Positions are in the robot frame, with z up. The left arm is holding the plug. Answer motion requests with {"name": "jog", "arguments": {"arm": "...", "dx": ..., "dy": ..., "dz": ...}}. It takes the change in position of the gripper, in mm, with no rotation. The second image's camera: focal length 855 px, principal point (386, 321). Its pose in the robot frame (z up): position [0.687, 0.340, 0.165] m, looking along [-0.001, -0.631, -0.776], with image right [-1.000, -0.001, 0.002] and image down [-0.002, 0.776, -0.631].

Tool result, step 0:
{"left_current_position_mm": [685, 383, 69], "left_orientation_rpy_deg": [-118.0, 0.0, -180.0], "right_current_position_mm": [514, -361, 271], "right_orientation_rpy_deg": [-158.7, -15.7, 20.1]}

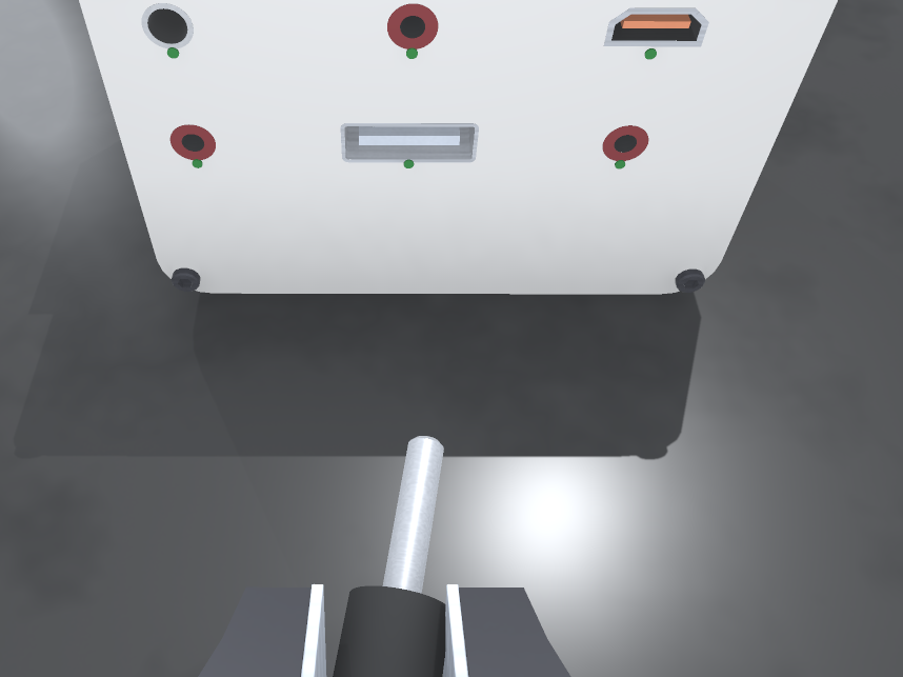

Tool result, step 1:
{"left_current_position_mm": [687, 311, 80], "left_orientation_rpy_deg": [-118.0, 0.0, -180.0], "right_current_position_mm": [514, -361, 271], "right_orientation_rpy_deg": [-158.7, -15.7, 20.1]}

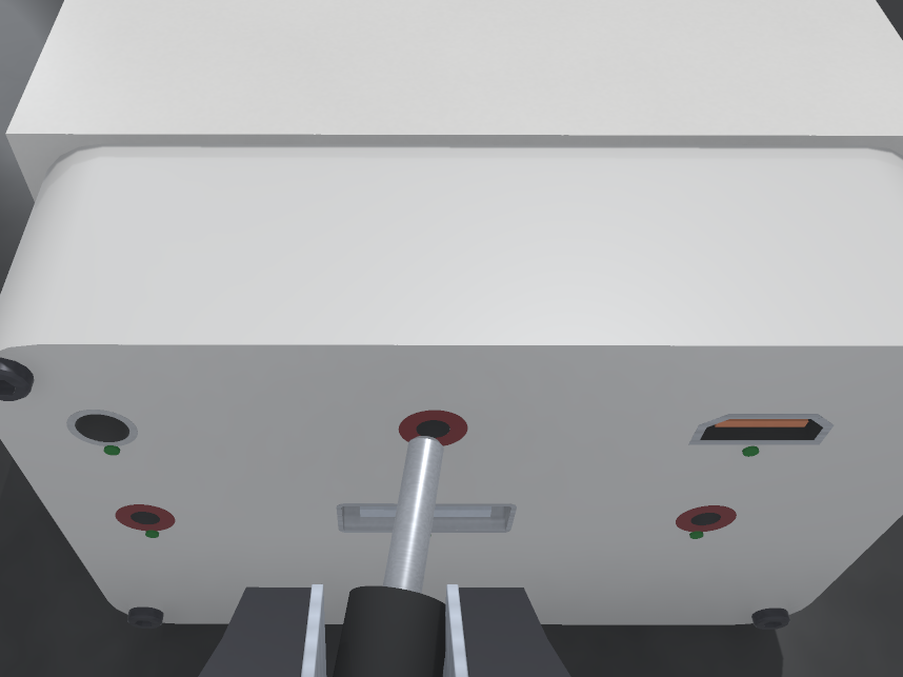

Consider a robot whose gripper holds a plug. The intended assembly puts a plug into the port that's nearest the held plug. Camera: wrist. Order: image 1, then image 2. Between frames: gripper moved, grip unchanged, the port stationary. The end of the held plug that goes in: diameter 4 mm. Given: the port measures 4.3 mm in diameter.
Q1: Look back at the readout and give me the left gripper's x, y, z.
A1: [687, 311, 80]
